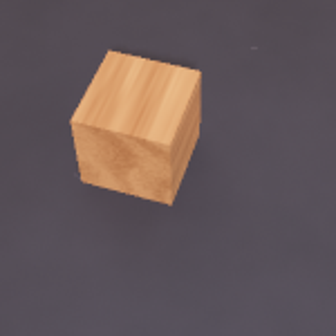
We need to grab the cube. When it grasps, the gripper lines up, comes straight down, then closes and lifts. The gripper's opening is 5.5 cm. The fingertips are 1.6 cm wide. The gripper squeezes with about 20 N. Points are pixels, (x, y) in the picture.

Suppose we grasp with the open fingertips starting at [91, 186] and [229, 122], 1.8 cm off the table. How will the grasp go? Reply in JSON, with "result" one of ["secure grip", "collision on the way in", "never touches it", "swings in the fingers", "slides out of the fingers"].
{"result": "slides out of the fingers"}
